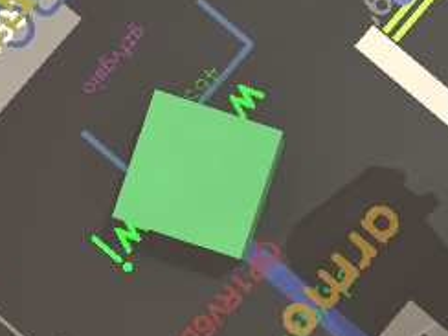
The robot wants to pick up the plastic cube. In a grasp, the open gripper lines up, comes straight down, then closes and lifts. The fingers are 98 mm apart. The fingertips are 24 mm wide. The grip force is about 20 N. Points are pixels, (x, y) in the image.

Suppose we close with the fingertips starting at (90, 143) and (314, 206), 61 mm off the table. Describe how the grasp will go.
The fingers miss it, and close on air.
